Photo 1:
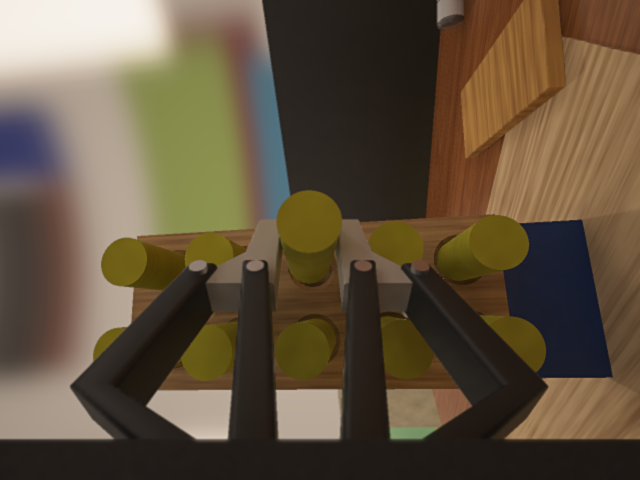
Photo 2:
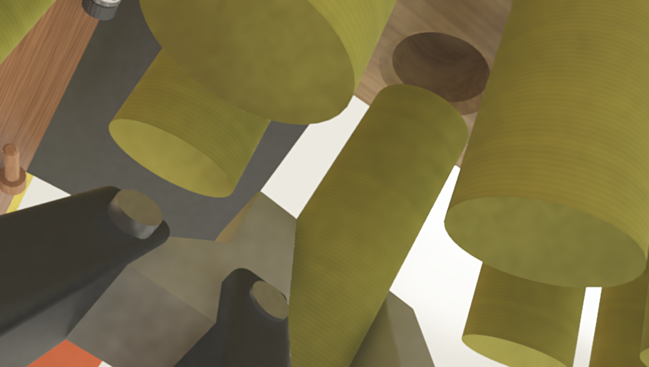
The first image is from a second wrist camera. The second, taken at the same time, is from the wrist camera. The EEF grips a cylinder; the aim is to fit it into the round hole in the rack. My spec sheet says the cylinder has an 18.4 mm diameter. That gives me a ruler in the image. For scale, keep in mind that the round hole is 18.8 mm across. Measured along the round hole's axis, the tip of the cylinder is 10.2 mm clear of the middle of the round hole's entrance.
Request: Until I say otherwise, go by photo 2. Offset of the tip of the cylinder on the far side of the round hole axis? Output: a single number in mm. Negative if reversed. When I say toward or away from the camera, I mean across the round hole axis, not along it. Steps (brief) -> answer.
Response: Tip at [419, 121], round hole at [436, 77]
Gap along the axis ≈ 10.2 mm
Pushed straight in, it lands at [435, 79]
Its miss has a component of 1.8 px further from the camera
Scale that way ≈ 3.48 px/mm
Offset = 1.8 / 3.48 = 0.5 mm
Final answer: 0.5
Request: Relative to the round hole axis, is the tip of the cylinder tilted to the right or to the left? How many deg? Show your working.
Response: Tip at [419, 121]
30 mm back along its center line: [338, 259]
If it were straight, that would be at [363, 271]
The difference has a component of 27.5 px to the left
At about 6.37 px/mm, that's 27.5 / 6.37 = 4.3 mm
Its rear end leans asin(4.3 / 30) = 8° that way, so its tip points to the right
Final answer: 8 degrees right
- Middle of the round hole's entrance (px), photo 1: [312, 266]
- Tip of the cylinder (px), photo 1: [309, 262]
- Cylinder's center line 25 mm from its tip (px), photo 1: [309, 248]
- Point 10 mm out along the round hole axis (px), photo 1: [309, 263]
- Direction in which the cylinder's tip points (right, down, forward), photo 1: [0.00, 0.26, 0.96]
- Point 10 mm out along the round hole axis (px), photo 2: [420, 118]
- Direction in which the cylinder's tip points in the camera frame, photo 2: [0.50, -0.78, 0.37]
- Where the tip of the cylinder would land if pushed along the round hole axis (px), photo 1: [311, 265]
